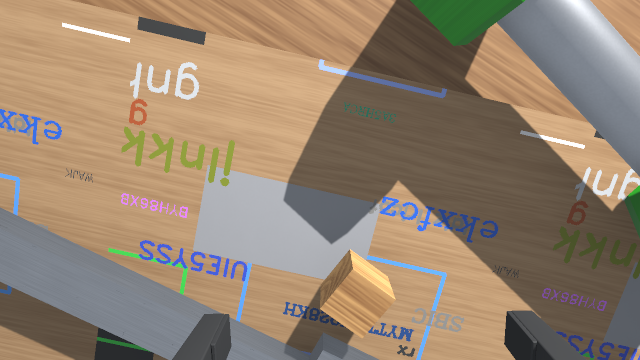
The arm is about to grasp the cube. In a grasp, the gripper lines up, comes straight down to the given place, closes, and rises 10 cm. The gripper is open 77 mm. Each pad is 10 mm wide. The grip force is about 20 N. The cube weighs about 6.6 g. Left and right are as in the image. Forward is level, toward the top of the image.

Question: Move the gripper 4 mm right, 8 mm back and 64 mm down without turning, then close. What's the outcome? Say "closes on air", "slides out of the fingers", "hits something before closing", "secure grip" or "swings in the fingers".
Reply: slides out of the fingers
